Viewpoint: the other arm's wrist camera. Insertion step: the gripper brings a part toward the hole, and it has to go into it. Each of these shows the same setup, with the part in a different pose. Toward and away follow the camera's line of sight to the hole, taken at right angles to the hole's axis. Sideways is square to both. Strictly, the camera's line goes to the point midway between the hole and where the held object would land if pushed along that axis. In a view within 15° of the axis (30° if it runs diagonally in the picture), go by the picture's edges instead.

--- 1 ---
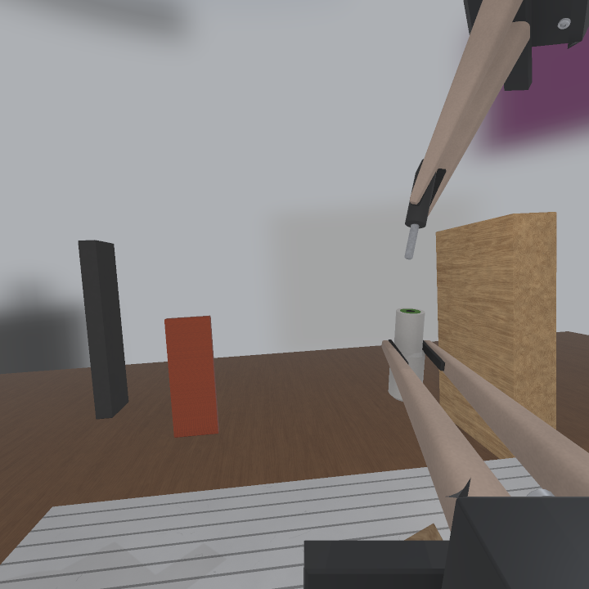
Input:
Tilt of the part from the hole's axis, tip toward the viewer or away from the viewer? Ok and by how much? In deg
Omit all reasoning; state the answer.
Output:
22° toward
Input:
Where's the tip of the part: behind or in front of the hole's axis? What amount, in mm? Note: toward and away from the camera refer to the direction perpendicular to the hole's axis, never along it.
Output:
9 mm behind

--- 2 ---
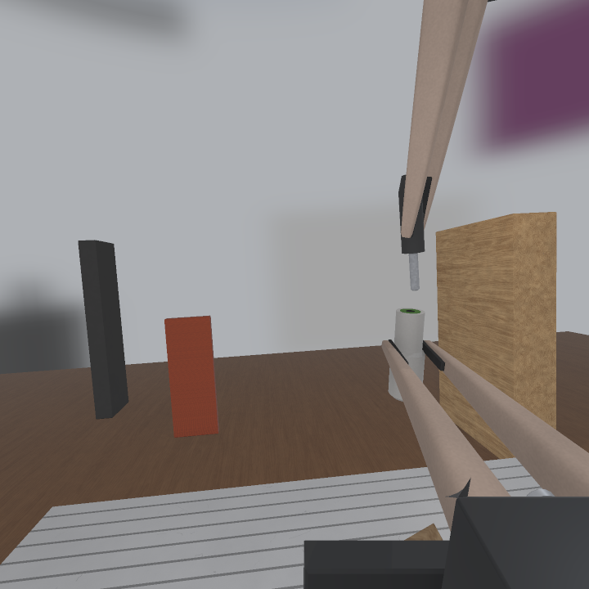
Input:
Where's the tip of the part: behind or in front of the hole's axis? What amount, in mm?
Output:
0 mm

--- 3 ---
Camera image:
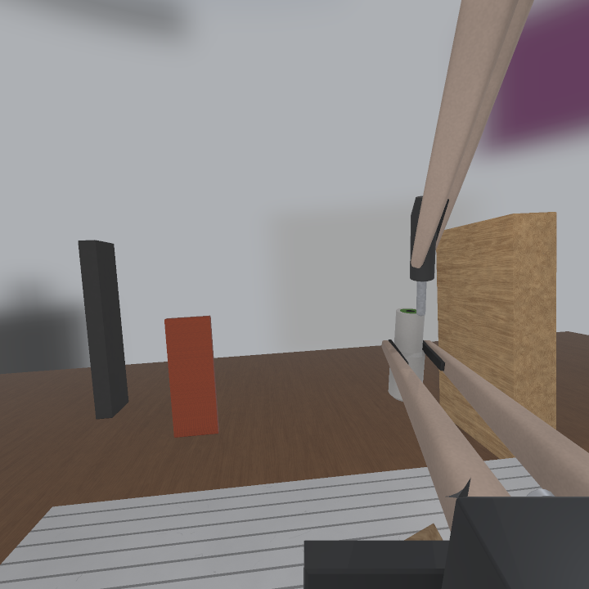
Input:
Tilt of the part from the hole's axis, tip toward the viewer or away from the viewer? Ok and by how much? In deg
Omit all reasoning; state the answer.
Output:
11° away
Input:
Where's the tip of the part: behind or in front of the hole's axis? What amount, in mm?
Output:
7 mm in front

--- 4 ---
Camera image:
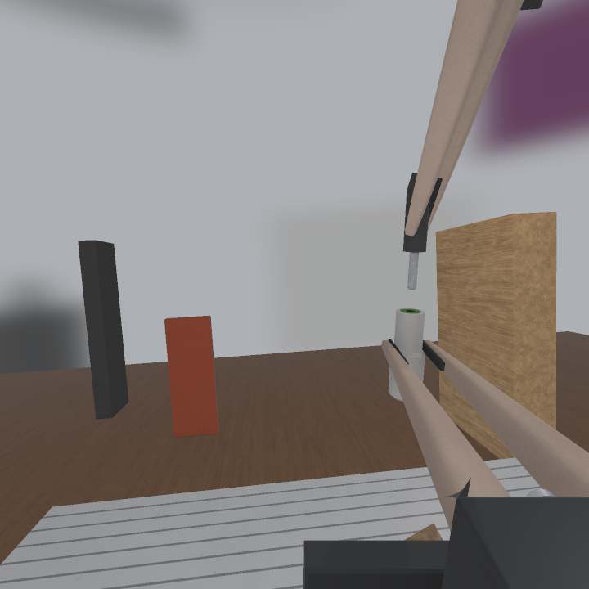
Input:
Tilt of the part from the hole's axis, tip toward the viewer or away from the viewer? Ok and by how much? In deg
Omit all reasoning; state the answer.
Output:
0°
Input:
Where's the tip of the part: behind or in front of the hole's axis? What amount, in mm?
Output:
0 mm

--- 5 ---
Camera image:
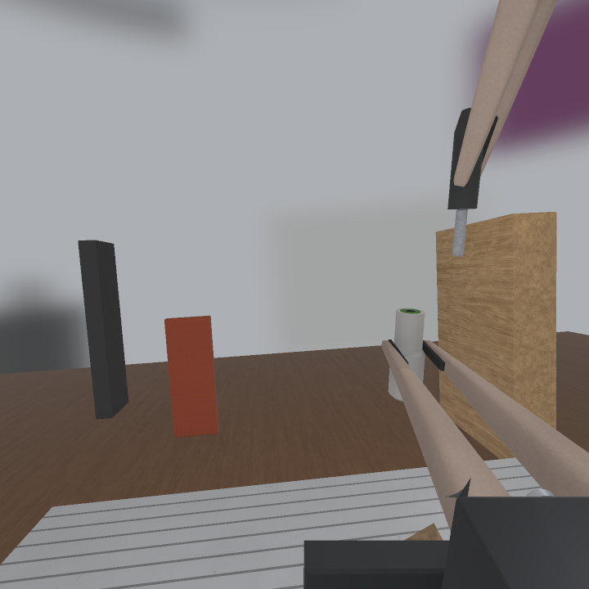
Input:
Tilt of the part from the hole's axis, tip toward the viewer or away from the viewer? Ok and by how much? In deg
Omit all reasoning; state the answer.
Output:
0°
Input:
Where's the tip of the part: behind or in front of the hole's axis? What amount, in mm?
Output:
20 mm in front

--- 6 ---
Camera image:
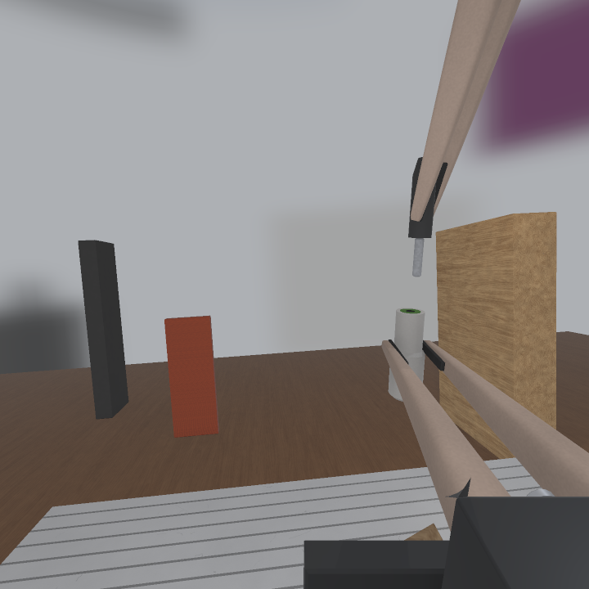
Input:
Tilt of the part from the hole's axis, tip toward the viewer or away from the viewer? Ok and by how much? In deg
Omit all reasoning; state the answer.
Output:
1° toward
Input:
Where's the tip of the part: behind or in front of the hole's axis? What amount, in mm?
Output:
0 mm

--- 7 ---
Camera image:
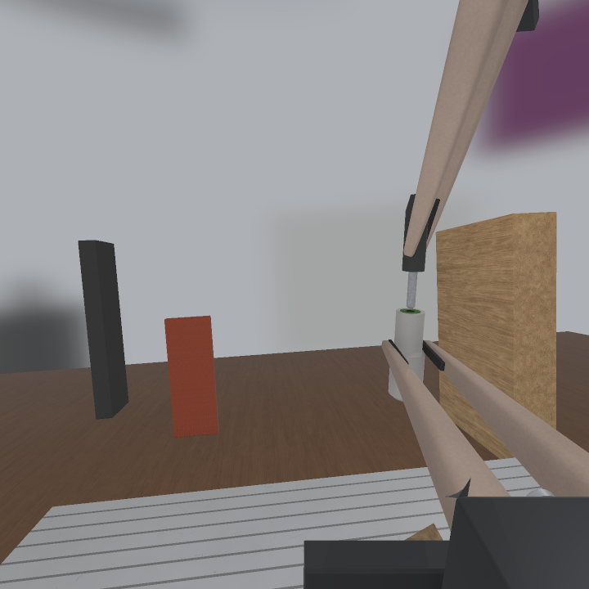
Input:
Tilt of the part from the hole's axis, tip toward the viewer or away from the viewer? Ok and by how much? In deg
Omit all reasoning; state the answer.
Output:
0°
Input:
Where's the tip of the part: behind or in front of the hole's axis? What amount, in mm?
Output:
0 mm

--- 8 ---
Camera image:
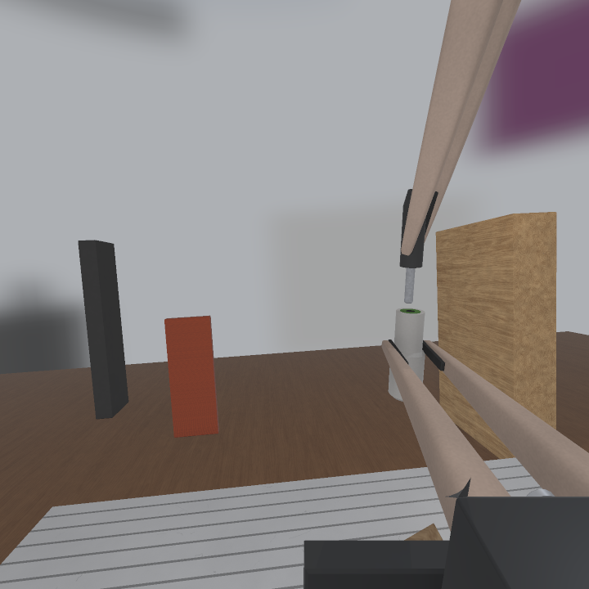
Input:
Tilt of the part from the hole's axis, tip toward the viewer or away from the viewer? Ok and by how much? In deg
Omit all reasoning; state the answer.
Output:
4° away
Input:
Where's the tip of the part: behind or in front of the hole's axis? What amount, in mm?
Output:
0 mm
